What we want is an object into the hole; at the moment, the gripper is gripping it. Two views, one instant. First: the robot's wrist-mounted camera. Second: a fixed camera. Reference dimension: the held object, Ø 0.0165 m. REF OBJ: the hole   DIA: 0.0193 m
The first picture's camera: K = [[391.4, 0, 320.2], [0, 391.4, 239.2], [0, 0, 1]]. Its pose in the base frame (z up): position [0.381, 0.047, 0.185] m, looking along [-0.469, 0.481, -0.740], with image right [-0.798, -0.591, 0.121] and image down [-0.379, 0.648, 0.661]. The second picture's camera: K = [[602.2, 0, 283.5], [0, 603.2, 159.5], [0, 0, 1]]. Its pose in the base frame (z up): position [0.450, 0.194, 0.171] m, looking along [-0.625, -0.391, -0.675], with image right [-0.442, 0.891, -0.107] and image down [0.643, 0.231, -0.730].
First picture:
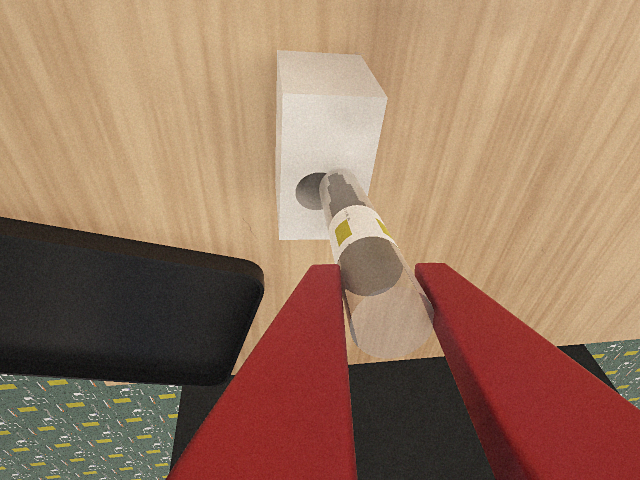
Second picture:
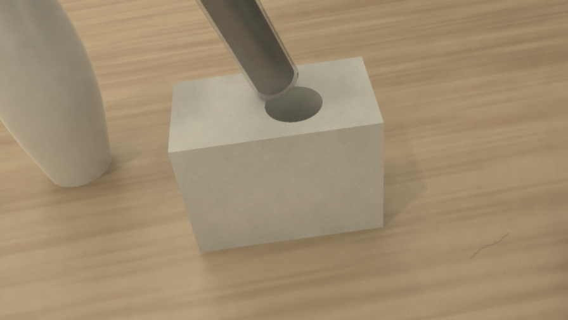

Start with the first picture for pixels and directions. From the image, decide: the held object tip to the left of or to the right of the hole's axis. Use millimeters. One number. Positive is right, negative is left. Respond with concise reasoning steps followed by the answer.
Tip at [338, 188], hole at [318, 192]
Gap along the axis ≈ 3.7 mm
Pushed straight in, it lands at [337, 183]
Its miss has a component of 21.0 px right
Scale that way ≈ 2.38 px/mm
Offset = 21.0 / 2.38 = 8.8 mm
Answer: 8.8

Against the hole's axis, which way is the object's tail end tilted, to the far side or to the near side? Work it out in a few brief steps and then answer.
Tip at [338, 188]
50 mm back along its center line: [357, 235]
If it were straight, that would be at [363, 277]
The difference has a component of 36.2 px to the near side
At about 2.28 px/mm, that's 36.2 / 2.28 = 15.9 mm
Its tail end leans asin(15.9 / 50) = 19° that way, so its tip points to the far side
Answer: Near side

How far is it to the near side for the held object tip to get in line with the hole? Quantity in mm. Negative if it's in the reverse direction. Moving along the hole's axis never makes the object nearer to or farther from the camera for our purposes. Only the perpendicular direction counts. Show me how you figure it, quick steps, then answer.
The first picture: tip at [338, 188], hole at [318, 192]
The second picture: tip at [277, 82], hole at [293, 103]
Let g be the gap along the axis, d the offset away from the first picture's camera, and s the offset to the right in the first picture
s ≈ 8.8 mm
In the first picture it looks 0.2 mm out along the axis: 0.58 g + 0.81 d - 0.04 s = 0.2
In the second picture it looks -4.7 mm across the axis (right is positive): 0.95 d - 0.32 s = -4.7
Solving: g = 3.7 mm, d = -2.0 mm
Answer: -2.0
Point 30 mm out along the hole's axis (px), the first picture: [327, 238]
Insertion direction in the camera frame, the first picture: [-0.12, -0.66, 0.74]
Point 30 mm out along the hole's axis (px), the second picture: [283, 23]
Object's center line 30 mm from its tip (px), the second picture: [236, 14]
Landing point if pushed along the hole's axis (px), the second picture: [278, 91]
